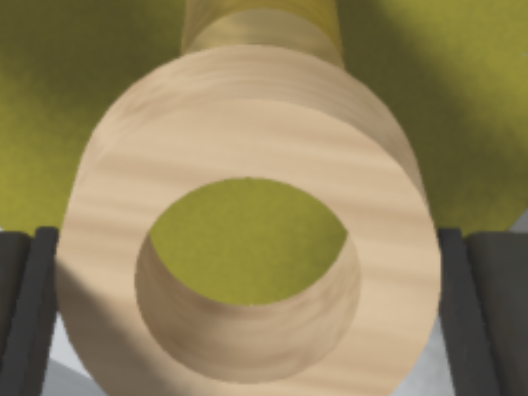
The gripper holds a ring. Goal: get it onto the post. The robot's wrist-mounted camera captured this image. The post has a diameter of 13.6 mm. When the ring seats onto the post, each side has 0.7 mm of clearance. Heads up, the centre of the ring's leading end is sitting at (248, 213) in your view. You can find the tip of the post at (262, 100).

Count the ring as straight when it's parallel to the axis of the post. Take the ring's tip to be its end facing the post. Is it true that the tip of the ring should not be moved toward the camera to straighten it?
No

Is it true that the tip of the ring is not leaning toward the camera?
Yes

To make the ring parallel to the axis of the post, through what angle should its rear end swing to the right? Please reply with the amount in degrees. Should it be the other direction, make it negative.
0

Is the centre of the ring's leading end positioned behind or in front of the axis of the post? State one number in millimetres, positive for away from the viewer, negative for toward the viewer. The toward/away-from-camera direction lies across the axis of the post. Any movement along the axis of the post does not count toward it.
4.3

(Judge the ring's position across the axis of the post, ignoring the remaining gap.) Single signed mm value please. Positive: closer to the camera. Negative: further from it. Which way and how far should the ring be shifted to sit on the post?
4.3

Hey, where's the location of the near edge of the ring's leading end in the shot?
(247, 43)

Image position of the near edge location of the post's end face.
(261, 41)

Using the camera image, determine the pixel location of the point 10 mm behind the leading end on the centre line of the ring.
(248, 268)

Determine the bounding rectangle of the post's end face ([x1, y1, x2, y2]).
[201, 42, 323, 156]

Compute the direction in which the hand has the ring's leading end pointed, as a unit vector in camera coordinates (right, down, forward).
[0.00, -0.42, 0.91]

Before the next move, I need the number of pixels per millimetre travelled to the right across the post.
12.8

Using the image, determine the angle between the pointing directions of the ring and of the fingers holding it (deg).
5°

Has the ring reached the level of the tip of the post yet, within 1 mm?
No

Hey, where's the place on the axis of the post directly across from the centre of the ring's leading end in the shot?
(263, 158)

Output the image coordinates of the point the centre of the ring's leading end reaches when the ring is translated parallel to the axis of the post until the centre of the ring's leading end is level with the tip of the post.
(248, 151)
